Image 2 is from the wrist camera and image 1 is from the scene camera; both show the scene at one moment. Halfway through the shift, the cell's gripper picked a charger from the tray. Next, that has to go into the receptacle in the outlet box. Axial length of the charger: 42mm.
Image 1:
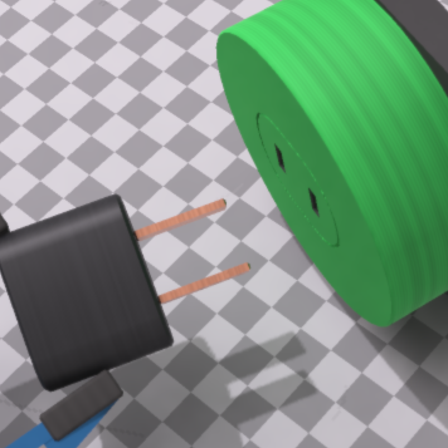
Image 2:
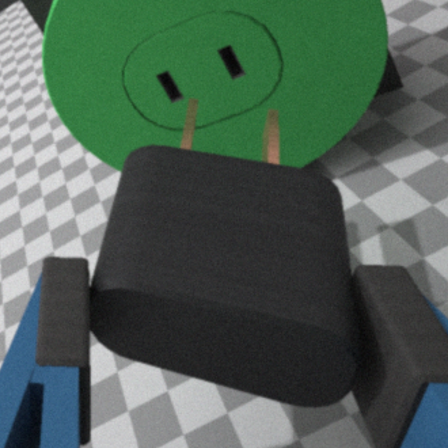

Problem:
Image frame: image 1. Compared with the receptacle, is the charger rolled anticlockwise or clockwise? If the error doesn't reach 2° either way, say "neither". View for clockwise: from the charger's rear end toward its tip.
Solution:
Clockwise
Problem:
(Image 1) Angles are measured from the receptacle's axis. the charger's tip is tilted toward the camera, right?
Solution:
yes
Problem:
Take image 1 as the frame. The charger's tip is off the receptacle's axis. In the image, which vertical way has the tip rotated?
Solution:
Down
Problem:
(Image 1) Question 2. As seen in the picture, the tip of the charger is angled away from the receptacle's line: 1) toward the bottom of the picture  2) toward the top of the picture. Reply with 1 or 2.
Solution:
1
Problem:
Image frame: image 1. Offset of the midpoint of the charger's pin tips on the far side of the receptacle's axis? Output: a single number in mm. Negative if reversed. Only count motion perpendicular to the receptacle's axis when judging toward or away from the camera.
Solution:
-1.5
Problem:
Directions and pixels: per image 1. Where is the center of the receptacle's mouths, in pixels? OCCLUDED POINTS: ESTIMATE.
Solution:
(296, 180)
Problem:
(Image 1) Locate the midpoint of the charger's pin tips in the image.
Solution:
(237, 234)
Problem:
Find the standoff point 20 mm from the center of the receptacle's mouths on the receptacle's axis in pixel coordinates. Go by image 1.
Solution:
(206, 230)
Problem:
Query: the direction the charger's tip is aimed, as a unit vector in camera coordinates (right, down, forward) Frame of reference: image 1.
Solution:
[0.93, -0.34, 0.13]
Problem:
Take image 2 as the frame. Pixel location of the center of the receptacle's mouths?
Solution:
(200, 75)
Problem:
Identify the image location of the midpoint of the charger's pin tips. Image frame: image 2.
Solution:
(230, 116)
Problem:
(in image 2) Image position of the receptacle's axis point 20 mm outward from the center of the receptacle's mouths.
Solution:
(210, 137)
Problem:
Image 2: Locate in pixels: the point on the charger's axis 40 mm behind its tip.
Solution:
(213, 330)
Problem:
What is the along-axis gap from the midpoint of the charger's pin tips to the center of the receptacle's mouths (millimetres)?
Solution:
15.4 mm
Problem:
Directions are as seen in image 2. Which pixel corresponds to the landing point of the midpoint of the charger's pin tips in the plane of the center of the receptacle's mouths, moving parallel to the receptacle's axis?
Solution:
(220, 70)
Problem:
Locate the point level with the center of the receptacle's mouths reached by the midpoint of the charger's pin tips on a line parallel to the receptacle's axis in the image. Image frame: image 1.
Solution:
(307, 195)
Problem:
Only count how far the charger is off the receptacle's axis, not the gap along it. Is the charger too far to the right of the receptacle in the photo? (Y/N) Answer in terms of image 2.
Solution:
Y
